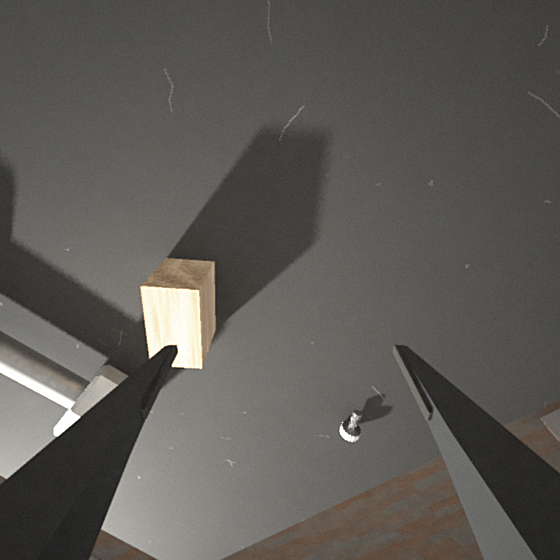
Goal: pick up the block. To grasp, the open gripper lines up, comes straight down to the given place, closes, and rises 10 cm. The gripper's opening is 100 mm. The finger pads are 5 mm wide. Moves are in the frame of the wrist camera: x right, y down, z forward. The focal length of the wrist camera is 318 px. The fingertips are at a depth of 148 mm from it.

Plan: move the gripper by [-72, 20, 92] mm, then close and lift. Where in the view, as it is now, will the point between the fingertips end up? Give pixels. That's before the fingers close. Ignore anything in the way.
[188, 348]

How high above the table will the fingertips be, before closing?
31 mm

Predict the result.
It's held firmly, and lifts cleanly.
